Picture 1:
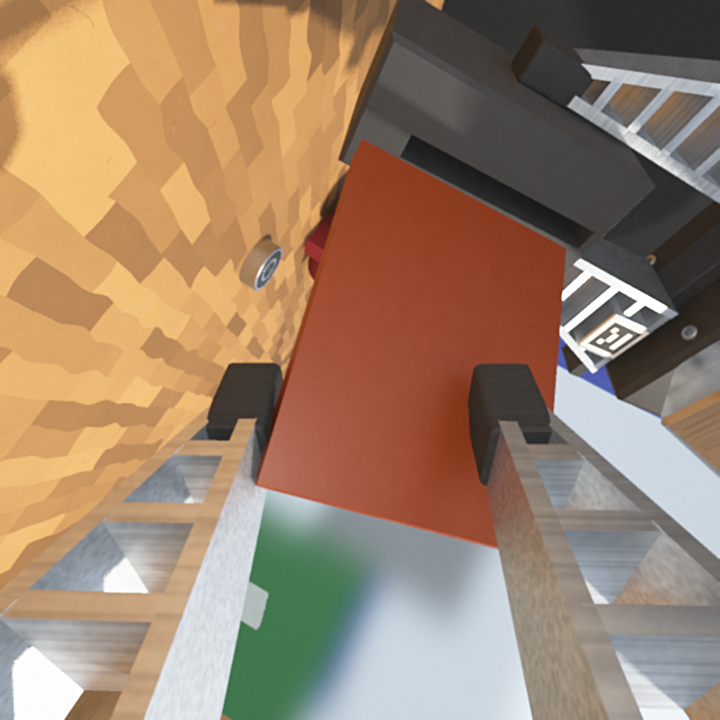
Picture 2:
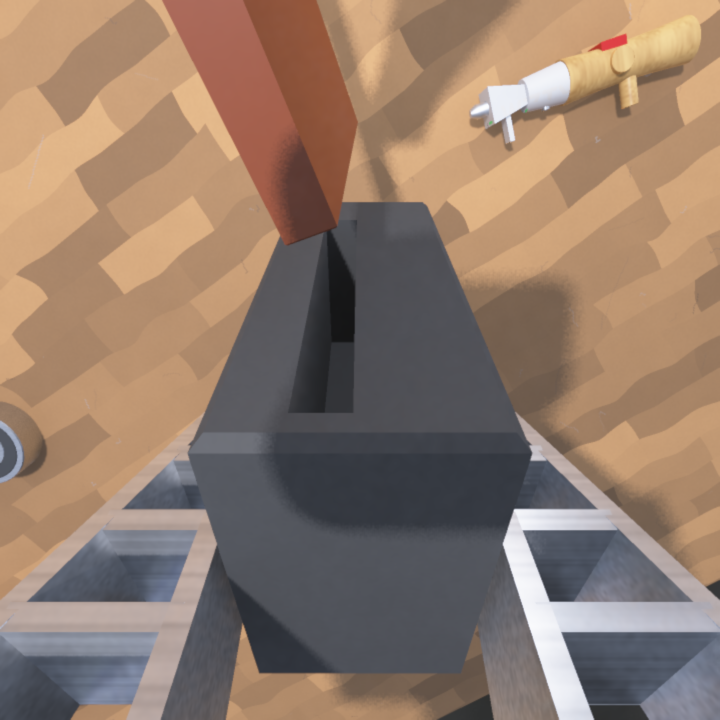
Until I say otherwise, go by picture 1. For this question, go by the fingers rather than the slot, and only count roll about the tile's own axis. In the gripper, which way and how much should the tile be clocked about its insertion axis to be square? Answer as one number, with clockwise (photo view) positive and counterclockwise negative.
-25.0°

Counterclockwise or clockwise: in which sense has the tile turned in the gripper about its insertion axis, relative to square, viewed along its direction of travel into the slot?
Clockwise

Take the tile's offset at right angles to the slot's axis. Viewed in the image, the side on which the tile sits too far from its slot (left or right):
Left

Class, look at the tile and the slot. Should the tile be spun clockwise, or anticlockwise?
anticlockwise

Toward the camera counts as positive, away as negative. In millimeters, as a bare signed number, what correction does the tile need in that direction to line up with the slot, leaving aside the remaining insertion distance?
-7.2

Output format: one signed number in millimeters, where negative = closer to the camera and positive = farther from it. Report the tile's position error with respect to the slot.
-7.2

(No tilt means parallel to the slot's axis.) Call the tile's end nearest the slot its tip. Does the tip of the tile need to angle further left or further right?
Further left

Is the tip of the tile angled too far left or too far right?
Too far right

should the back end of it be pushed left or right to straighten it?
right

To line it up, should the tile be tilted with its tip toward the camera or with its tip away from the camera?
Tilt it 16.4° with its tip away from the camera.

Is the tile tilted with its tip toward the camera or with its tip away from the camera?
It's tilted 16.4° with its tip toward the camera.
